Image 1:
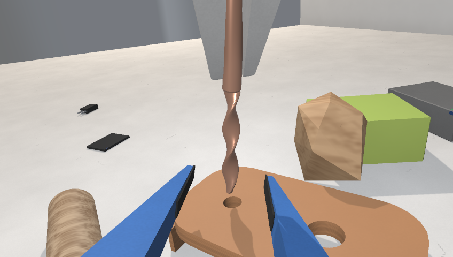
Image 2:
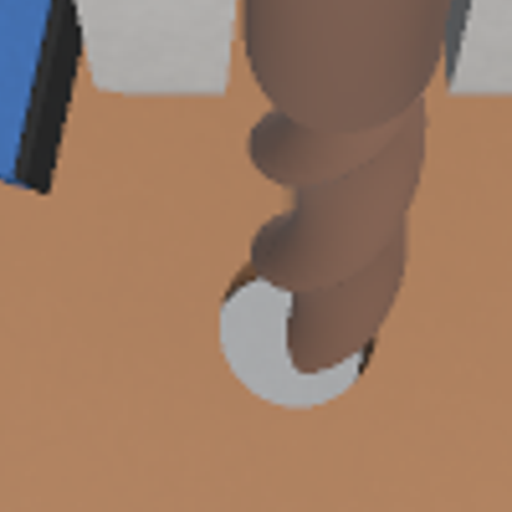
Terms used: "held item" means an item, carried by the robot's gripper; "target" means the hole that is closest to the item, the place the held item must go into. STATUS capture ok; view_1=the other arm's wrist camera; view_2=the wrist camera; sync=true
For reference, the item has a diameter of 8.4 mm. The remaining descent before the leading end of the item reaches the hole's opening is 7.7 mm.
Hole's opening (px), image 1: [232, 202]
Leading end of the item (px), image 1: [229, 189]
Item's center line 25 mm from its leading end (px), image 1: [230, 143]
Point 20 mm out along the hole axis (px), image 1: [229, 167]
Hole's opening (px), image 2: [298, 324]
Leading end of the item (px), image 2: [325, 301]
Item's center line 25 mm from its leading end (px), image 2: [333, 189]
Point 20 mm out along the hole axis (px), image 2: [341, 241]
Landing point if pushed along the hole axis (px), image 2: [309, 331]
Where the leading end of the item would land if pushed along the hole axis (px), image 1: [231, 201]
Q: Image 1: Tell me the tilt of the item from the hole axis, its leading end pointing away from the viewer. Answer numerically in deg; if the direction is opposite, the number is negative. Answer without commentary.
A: -1
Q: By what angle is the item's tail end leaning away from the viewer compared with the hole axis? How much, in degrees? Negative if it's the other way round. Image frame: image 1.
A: +1
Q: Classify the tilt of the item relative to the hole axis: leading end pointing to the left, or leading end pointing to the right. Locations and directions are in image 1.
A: Left
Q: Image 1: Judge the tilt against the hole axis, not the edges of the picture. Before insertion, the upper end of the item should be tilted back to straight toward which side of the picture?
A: Left
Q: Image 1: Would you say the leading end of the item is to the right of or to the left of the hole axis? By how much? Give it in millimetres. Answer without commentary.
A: 1 mm left
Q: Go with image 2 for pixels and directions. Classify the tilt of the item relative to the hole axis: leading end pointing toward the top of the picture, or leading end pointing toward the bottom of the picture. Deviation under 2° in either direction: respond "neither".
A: neither
